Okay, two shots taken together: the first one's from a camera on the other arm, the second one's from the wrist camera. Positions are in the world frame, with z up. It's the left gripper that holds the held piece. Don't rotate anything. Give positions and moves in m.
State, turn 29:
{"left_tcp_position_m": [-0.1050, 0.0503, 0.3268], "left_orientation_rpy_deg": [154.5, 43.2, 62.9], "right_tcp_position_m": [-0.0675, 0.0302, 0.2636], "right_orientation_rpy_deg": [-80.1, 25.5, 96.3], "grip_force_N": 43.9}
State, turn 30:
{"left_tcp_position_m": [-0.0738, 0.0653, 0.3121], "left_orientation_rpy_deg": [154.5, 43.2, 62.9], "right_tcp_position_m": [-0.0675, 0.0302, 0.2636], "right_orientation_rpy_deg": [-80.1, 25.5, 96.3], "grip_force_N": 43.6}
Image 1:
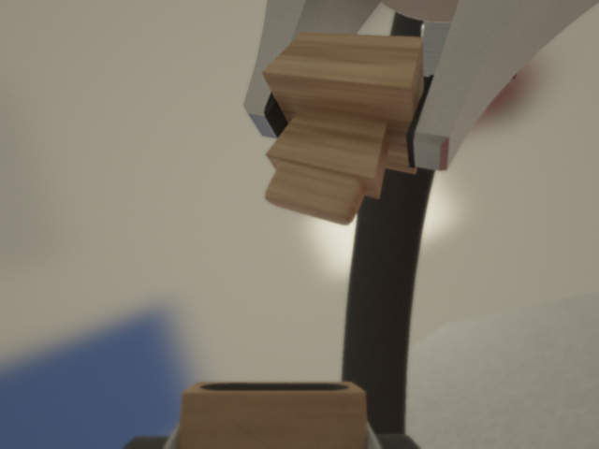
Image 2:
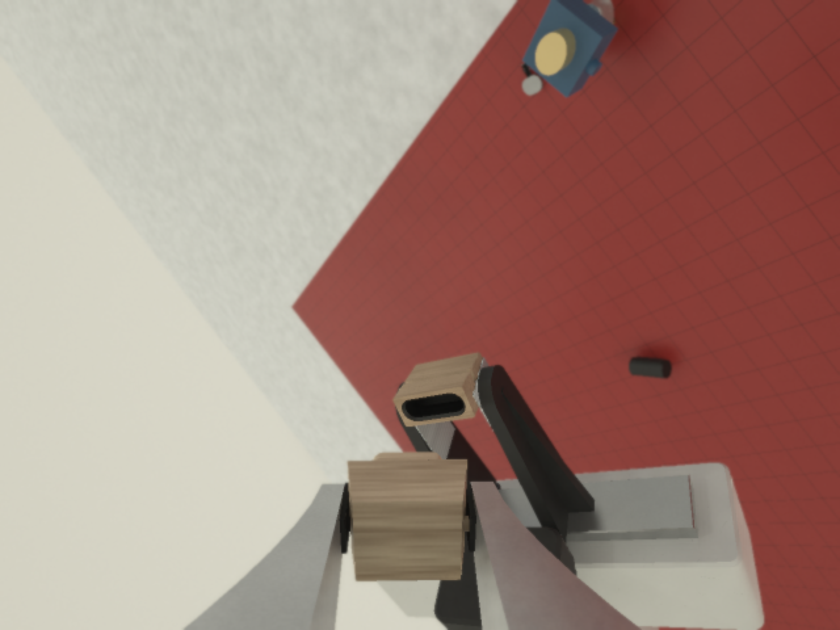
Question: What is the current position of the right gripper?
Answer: [-0.0675, 0.0302, 0.2636]
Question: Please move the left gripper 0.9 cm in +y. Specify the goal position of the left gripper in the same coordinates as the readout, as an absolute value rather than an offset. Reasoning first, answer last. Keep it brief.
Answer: Now at [-0.0738, 0.0653, 0.3121]
Move by [0.0000, 0.0090, 0.0000]
x: -0.0738 + 0.0000 = -0.0738
y: 0.0653 + 0.0090 = 0.0743
z: 0.3121 + 0.0000 = 0.3121
Answer: [-0.0738, 0.0743, 0.3121]
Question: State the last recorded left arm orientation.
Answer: [154.5, 43.2, 62.9]
